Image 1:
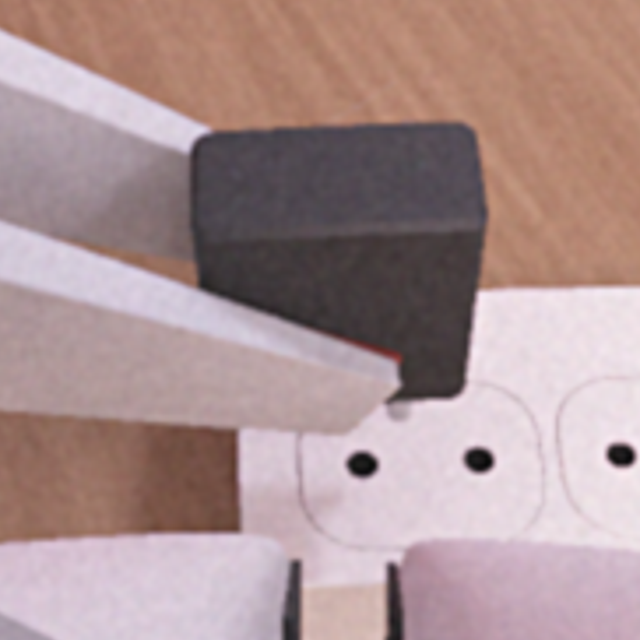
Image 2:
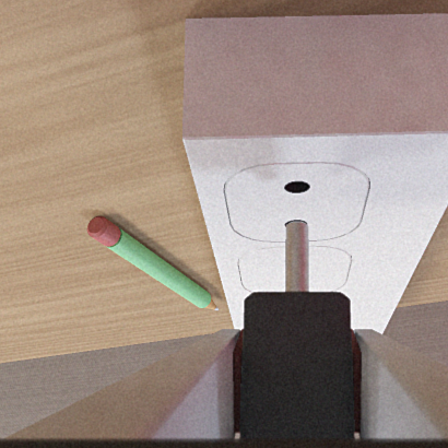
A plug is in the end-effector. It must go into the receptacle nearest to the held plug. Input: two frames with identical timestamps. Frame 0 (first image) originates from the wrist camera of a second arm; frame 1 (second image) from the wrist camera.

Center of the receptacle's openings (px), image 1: (420, 462)
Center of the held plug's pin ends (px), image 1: (337, 415)
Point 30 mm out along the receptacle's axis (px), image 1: (430, 352)
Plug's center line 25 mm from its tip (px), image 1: (337, 320)
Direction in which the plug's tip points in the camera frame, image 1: [-0.05, 0.45, 0.89]
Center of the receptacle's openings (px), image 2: (296, 207)
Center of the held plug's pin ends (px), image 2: (297, 245)
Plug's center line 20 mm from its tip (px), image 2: (297, 340)
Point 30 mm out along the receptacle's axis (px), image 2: (301, 332)
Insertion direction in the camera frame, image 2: [-0.04, -0.94, 0.35]
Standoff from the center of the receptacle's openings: 15.4 mm
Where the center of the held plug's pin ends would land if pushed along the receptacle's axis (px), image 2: (294, 177)
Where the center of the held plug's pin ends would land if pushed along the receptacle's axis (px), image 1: (337, 469)
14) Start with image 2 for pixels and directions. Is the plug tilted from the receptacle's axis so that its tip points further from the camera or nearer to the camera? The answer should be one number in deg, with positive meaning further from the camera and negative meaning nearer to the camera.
0
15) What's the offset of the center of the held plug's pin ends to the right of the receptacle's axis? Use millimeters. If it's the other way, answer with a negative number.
-0.2
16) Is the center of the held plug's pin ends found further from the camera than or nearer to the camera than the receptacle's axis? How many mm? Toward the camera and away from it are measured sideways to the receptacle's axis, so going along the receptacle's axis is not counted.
13.6 mm nearer
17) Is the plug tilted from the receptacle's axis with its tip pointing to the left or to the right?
Right
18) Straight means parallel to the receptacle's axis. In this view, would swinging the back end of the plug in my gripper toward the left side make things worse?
Yes
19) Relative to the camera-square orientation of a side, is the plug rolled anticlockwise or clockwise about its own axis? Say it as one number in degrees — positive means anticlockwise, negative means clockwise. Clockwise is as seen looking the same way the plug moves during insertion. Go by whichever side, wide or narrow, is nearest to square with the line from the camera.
0
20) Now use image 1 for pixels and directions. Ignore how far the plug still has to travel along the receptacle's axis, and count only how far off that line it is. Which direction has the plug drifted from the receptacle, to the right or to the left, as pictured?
It has drifted to the left.
